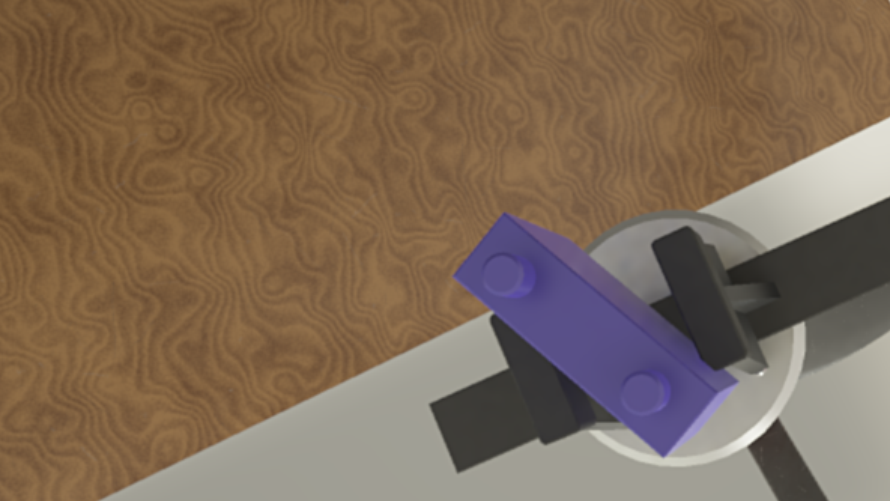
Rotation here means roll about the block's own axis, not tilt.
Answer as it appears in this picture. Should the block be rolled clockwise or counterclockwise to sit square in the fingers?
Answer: clockwise
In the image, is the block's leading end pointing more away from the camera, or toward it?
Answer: toward
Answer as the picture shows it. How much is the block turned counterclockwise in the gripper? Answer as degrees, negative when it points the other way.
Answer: 26
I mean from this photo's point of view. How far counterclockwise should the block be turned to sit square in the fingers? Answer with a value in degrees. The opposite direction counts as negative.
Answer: -26
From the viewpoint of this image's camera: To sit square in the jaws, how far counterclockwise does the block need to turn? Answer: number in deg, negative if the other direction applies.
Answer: -26
